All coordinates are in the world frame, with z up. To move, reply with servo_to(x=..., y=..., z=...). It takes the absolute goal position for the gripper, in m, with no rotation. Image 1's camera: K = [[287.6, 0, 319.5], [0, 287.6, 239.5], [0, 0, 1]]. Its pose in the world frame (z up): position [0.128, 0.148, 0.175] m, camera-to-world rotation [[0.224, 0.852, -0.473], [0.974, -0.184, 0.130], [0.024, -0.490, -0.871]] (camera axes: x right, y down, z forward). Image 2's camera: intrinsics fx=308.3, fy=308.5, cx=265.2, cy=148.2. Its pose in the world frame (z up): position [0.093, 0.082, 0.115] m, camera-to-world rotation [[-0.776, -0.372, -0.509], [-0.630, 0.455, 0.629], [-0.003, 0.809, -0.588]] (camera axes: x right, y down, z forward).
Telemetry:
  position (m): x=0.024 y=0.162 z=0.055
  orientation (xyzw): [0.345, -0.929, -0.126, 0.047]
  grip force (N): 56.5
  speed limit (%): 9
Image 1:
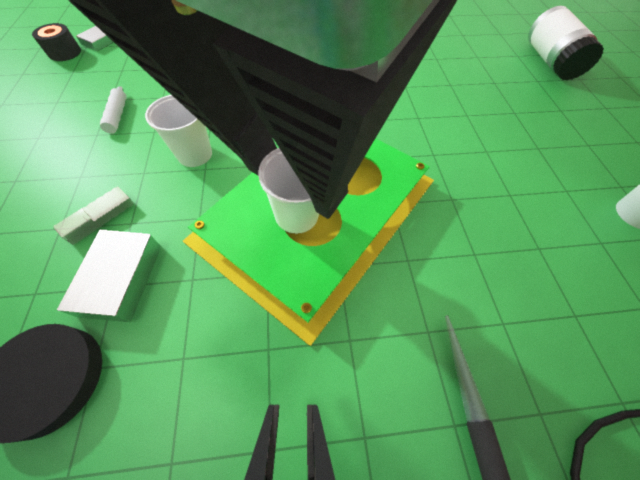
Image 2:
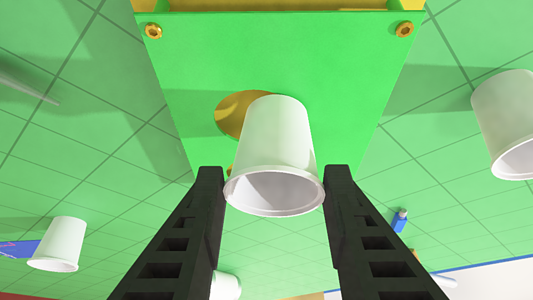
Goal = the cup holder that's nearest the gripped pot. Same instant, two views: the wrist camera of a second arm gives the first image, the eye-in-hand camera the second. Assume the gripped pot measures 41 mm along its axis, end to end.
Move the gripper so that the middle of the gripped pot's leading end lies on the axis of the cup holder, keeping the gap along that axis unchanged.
servo_to(x=0.029, y=0.171, z=0.055)
